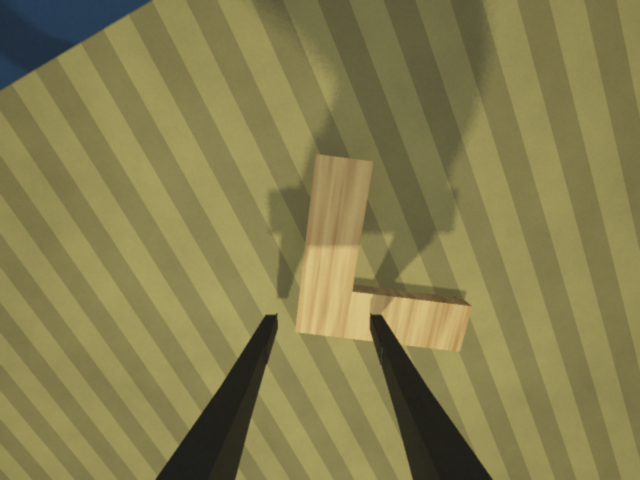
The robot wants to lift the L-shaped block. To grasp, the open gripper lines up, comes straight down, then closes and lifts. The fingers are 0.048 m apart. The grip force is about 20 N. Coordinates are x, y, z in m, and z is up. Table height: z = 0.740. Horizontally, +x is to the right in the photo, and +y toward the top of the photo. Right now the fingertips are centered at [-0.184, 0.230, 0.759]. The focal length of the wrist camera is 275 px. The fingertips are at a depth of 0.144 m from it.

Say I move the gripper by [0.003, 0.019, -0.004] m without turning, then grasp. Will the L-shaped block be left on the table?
Yes.

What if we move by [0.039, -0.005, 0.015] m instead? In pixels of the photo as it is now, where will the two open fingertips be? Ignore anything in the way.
[354, 345] and [456, 345]

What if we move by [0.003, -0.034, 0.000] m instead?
[286, 376] and [373, 376]

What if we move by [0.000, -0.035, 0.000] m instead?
[279, 378] and [366, 379]
